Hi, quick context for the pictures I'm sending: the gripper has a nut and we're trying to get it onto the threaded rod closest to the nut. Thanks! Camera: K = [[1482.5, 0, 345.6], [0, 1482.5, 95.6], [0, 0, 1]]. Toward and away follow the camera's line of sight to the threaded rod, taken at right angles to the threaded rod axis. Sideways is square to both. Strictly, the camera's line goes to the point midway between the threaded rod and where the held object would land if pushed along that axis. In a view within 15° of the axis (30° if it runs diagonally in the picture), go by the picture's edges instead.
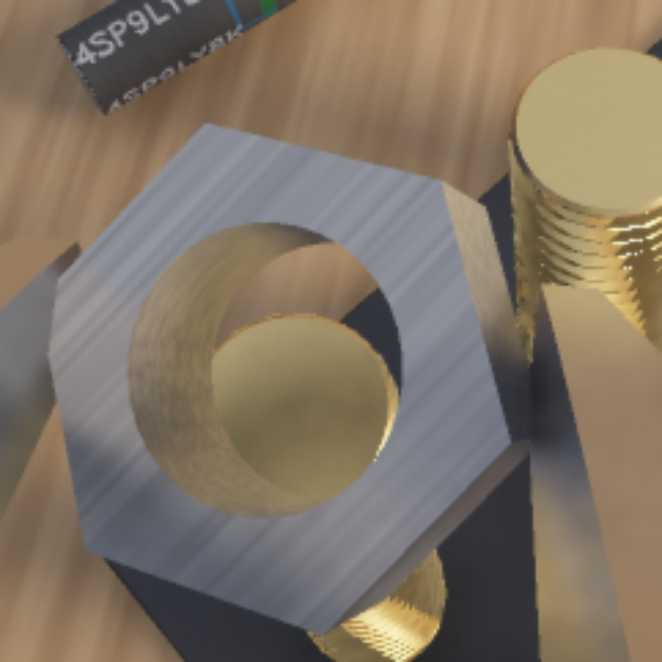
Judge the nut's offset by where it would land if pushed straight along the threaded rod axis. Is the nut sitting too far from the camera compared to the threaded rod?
No
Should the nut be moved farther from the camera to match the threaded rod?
Yes
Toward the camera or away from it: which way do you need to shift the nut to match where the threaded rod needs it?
Away
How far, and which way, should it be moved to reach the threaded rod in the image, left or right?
5 mm left
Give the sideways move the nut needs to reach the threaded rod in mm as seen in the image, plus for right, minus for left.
-5 mm
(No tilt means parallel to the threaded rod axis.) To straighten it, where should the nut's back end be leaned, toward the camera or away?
It should be leaned away from the camera.
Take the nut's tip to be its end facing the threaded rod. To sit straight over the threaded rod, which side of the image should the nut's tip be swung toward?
Left
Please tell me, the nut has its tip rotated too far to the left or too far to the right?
Too far to the right.
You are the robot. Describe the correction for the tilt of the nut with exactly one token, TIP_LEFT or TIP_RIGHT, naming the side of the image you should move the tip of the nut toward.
TIP_LEFT
